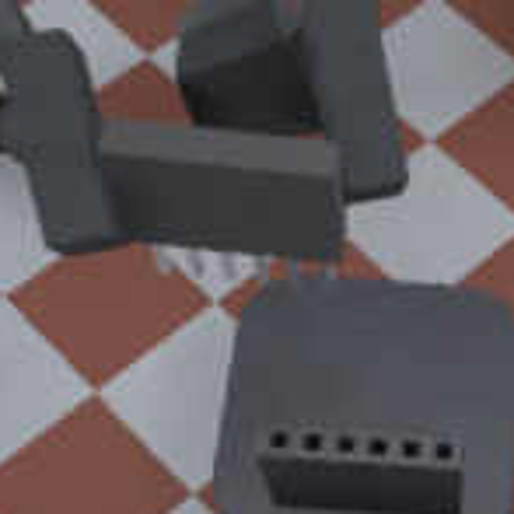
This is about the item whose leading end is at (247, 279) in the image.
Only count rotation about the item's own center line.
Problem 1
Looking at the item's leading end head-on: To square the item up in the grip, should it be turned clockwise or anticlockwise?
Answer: Clockwise
